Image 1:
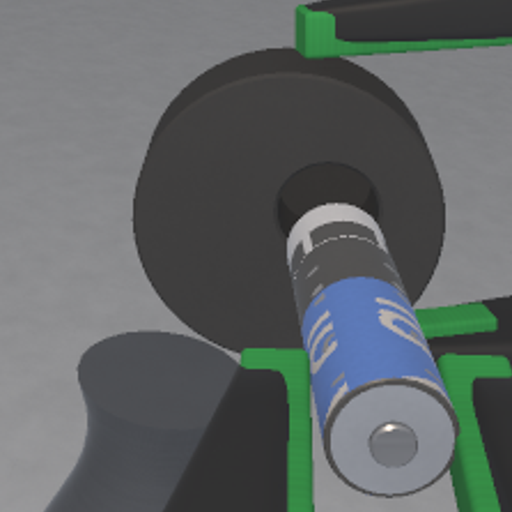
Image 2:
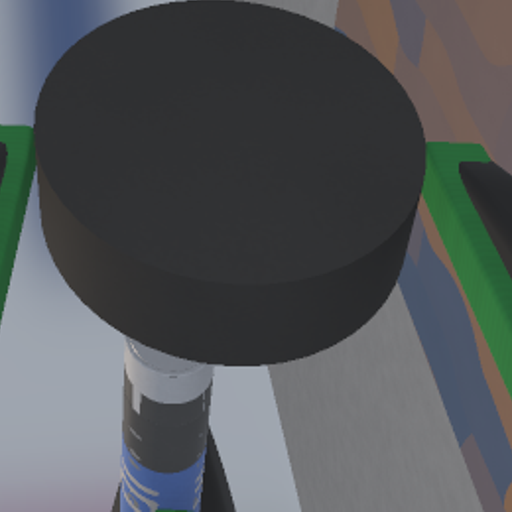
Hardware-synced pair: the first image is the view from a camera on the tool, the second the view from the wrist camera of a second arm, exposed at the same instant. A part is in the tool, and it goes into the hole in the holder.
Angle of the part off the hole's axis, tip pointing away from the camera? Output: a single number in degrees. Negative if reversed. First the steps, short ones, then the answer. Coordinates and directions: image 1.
Tip at [335, 247]
50 mm back along its center line: [392, 440]
If it were straight, that would be at [359, 448]
The difference has a component of 4.0 px towards the camera
At about 8.33 px/mm, that's 4.0 / 8.33 = 0.5 mm
Its tail end leans asin(0.5 / 50) = 1° that way, so its tip points away from the camera
Final answer: 1

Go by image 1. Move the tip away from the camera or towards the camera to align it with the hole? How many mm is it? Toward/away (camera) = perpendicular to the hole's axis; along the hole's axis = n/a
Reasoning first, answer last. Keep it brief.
Image 1: tip at [335, 247], hole at [327, 213]
Image 2: tip at [170, 333], hole at [205, 238]
Let g be the gap along the axis, d the offset away from image 1's camera, and s the offset to the right in image 1
s ≈ 0.5 mm
In image 1 it looks 5.2 mm out along the axis: 0.39 g + 0.92 d = 5.2
In image 2 it looks 14.8 mm out along the axis: 0.62 g + 0.03 d + 0.78 s = 14.8
Solving: g = 23.4 mm, d = -4.3 mm
Final answer: away, 4.3 mm

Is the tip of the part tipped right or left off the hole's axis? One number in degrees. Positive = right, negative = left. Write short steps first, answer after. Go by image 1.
Tip at [335, 247]
50 mm back along its center line: [392, 440]
If it were straight, that would be at [359, 448]
The difference has a component of 33.7 px right
At about 9.68 px/mm, that's 33.7 / 9.68 = 3.5 mm
Its tail end leans asin(3.5 / 50) = 4° that way, so its tip points left
Final answer: -4
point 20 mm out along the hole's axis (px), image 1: [333, 264]
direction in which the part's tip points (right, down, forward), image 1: [0.03, -0.28, 0.96]
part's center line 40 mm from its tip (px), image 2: [161, 481]
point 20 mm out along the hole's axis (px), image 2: [199, 322]
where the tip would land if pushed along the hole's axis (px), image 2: [174, 236]
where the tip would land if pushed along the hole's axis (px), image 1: [327, 189]
